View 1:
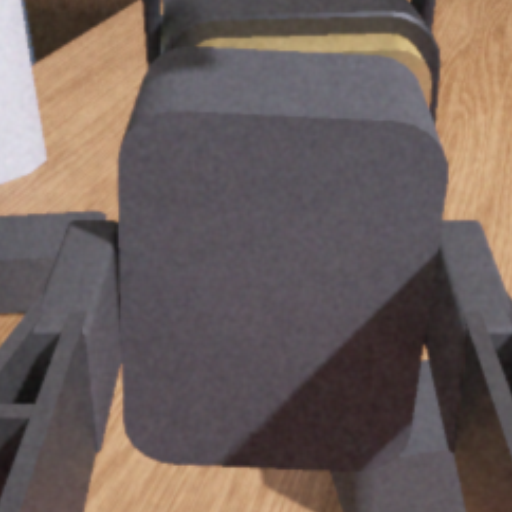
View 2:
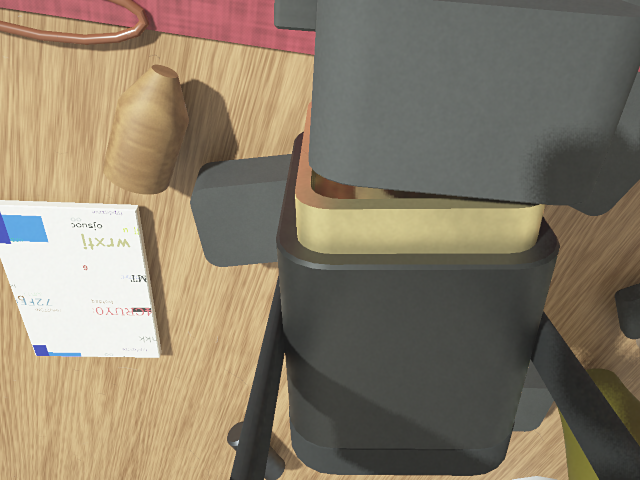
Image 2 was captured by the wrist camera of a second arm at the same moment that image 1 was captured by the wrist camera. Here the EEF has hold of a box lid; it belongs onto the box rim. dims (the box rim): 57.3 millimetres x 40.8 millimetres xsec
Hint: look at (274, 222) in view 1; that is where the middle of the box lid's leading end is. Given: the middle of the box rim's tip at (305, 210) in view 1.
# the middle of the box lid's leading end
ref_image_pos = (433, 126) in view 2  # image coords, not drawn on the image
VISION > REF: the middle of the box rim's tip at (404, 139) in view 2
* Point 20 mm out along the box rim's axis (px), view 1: (320, 271)
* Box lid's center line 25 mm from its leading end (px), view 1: (274, 305)
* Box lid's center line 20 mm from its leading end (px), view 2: (453, 17)
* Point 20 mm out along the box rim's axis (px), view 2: (411, 33)
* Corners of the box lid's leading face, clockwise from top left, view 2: (329, 76), (513, 92), (608, 211), (302, 182)
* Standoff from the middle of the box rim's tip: 2.4 mm
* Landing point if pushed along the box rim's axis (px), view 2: (432, 138)
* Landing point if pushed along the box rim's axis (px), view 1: (273, 215)

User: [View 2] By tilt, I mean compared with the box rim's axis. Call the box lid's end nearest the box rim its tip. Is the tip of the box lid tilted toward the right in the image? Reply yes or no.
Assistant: no

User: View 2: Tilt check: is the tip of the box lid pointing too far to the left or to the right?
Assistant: left

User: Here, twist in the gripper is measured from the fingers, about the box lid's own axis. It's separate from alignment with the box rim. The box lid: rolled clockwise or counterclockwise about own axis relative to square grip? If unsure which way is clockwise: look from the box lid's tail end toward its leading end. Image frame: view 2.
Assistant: Clockwise

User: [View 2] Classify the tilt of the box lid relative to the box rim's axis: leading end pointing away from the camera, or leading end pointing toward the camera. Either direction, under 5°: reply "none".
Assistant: none

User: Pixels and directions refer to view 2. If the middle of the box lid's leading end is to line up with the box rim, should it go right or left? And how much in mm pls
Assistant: Left, 5.4 mm

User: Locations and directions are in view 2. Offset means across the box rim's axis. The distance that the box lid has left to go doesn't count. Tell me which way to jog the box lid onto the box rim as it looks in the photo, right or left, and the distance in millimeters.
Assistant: Left, 5.4 millimeters

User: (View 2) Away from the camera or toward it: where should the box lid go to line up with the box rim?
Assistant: Toward it

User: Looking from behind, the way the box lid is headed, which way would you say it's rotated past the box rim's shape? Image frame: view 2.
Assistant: Clockwise.

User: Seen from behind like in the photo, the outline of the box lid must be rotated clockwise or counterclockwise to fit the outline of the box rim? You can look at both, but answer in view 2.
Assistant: counterclockwise
